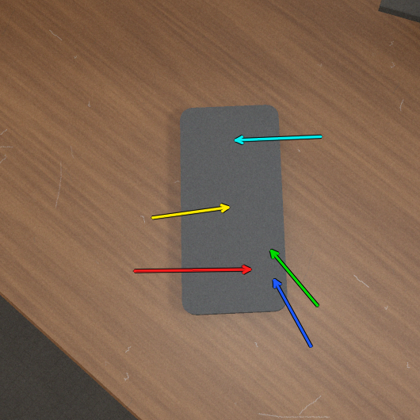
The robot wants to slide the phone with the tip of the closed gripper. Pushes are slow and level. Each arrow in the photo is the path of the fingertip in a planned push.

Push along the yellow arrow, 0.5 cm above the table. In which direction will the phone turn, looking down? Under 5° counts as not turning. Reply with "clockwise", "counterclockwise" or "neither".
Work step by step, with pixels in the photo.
The push goes from (152, 217) to (228, 207).
In the photo, it goes mostly right.
The center of mass is at (232, 206).
The push's line passes through the center of mass.
Pushing right, through the center of mass, slides it with almost no turn.
Answer: neither
